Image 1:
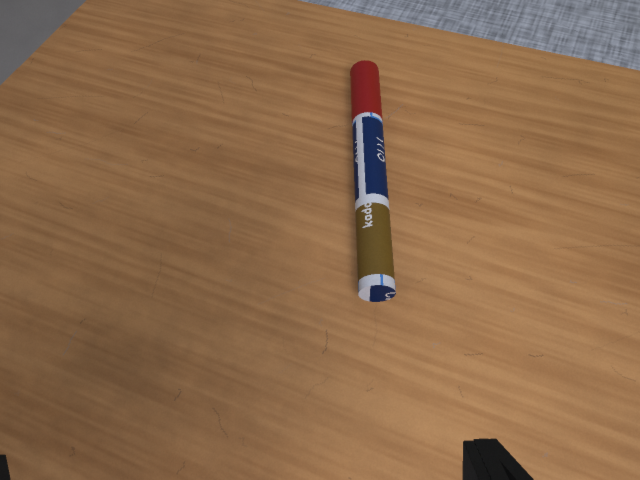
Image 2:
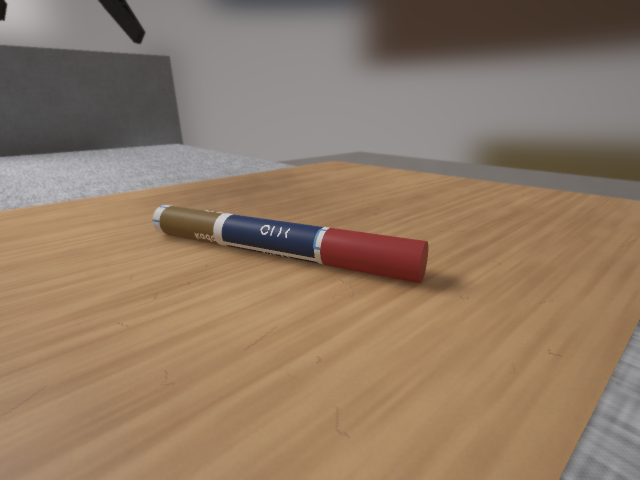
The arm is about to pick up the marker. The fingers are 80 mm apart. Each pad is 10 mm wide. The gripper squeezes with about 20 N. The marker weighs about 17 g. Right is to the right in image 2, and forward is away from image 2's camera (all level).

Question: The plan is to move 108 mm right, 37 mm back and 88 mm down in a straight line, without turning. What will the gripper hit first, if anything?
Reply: Nothing
